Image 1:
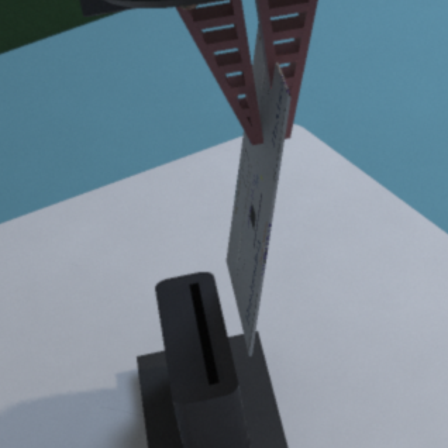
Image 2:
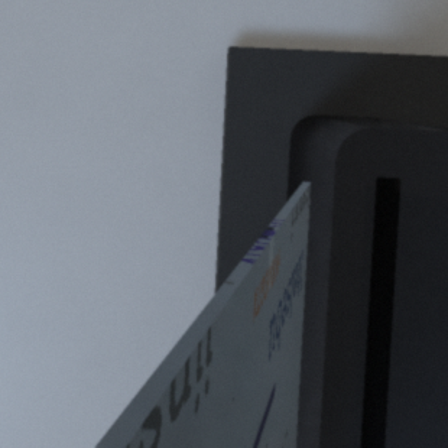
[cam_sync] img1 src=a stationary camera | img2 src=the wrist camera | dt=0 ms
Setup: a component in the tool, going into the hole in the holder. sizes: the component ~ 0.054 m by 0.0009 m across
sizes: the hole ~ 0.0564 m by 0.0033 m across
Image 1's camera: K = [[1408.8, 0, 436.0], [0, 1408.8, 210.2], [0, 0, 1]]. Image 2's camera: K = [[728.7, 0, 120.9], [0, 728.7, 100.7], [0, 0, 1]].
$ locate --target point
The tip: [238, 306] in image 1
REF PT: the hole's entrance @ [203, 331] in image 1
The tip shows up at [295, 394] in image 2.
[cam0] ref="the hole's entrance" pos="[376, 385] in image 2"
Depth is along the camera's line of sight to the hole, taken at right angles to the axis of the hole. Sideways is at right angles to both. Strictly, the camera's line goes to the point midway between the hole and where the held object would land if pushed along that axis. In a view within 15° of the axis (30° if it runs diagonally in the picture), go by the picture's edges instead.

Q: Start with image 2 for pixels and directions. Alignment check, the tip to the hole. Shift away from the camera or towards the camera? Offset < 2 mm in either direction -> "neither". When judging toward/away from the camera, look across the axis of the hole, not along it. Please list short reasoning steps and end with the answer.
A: Image 2: tip at [295, 394], hole at [376, 385]
Image 1: tip at [238, 306], hole at [203, 331]
Let g be the gap along the axis, d the offset away from image 2's camera, and s the offset to the right in image 2
s ≈ -9.8 mm
In image 2 it looks -3.9 mm out along the axis: 0.45 g + 0.89 d + 0.09 s = -3.9
In image 1 it looks 5.3 mm out along the axis: 0.82 g + 0.49 d - 0.3 s = 5.3
Solving: g = 7.0 mm, d = -6.9 mm
Answer: away
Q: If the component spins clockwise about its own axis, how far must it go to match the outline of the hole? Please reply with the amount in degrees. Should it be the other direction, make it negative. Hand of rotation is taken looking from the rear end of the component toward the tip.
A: 0
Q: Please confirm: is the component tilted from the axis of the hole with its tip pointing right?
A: yes
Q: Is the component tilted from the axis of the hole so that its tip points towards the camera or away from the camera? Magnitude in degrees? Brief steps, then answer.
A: Tip at [295, 394]
10 mm back along its center line: [286, 428]
If it were straight, that would be at [310, 432]
The difference has a component of 12.4 px towards the camera
At about 8.87 px/mm, that's 12.4 / 8.87 = 1.4 mm
Its rear end leans asin(1.4 / 10) = 8° that way, so its tip points away from the camera
Answer: 8° away
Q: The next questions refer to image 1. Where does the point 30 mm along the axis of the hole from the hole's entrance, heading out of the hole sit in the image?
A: [187, 252]
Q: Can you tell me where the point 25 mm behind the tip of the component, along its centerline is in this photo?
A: [248, 238]
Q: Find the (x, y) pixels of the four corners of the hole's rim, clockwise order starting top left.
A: [188, 284], [198, 282], [219, 383], [208, 385]
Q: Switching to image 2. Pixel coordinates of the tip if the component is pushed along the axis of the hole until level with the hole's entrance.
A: [286, 371]
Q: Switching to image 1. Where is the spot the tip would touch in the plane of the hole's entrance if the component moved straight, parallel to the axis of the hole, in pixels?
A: [241, 324]
